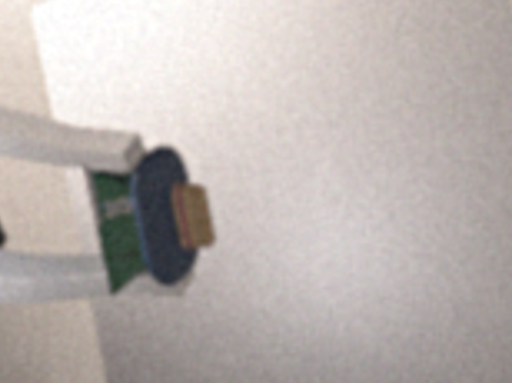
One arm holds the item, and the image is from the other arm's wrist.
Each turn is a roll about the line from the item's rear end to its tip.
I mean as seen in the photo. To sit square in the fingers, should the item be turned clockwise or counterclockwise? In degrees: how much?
17.6° counterclockwise

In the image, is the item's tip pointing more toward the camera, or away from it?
Toward

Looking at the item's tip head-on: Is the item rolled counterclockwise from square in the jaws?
No
